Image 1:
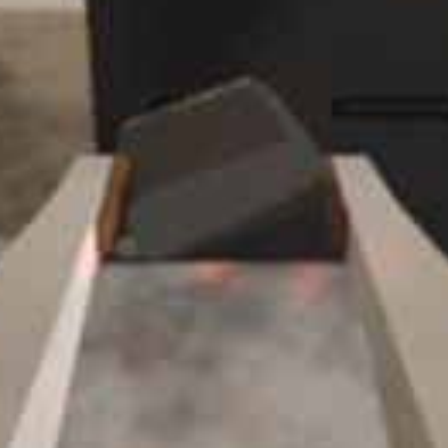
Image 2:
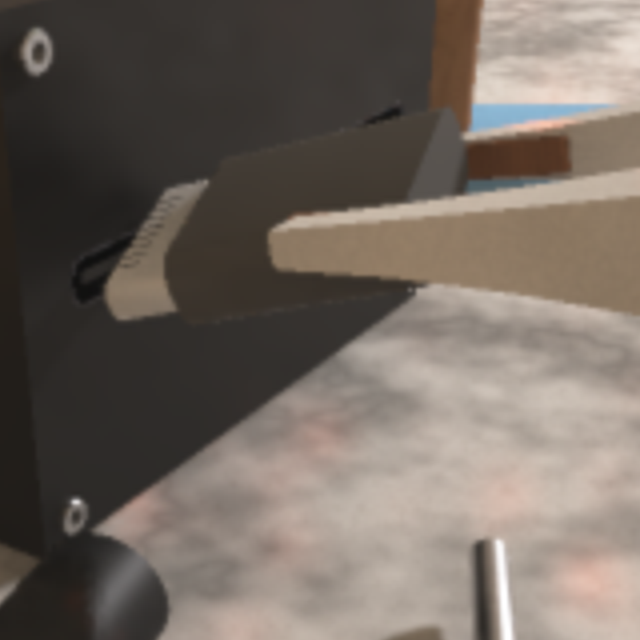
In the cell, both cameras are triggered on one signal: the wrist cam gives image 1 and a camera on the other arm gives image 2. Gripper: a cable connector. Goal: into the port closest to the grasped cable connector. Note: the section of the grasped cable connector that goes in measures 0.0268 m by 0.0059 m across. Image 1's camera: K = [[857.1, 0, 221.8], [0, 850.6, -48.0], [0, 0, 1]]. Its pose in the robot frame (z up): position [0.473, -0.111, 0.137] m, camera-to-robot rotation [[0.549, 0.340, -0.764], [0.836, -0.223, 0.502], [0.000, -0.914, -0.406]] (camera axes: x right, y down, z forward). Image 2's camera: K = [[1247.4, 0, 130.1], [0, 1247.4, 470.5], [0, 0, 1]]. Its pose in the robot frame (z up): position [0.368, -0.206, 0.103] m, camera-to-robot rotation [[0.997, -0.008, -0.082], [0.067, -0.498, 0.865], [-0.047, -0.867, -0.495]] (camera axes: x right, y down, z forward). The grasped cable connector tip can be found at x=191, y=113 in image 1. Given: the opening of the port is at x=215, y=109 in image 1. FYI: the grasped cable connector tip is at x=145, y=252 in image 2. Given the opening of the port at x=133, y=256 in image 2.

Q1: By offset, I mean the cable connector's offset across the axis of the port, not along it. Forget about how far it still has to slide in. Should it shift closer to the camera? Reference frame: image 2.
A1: No
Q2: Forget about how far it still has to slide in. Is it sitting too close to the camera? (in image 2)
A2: Yes
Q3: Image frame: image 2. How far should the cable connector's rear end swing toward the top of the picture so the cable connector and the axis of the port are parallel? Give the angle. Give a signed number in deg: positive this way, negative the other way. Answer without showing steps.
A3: -20
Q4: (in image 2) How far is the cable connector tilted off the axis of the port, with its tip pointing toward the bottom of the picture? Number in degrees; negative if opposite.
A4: 20
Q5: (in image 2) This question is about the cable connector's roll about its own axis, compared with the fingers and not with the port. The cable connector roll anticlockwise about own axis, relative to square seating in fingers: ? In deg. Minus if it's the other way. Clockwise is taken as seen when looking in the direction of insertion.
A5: 18
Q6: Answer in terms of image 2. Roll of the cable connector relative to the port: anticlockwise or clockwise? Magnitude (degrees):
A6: Anticlockwise, 17°
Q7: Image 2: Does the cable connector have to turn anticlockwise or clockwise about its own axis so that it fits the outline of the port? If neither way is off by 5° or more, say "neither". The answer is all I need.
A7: Clockwise
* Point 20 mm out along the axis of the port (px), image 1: x=214, y=175
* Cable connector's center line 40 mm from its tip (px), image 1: x=226, y=196
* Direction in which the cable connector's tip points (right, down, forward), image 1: [-0.16, -0.11, 0.98]
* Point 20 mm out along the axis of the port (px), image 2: x=251, y=281
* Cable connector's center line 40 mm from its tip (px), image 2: x=424, y=196
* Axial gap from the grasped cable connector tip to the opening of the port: 5.6 mm
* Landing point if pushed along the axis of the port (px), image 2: x=113, y=245
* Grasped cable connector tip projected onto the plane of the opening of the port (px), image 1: x=192, y=97
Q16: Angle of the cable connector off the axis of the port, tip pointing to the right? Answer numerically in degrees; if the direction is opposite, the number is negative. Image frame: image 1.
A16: -9
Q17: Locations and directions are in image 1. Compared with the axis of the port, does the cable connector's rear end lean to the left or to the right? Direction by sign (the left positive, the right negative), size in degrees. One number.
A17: -9
